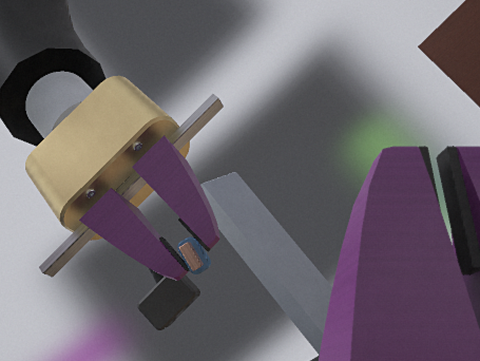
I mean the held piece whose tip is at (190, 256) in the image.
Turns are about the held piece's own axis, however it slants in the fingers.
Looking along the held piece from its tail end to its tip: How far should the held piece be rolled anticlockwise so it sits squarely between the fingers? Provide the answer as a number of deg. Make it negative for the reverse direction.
-13

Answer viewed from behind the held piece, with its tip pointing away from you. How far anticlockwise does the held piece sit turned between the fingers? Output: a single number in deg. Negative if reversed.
+13

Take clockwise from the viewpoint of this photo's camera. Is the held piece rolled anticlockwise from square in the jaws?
no
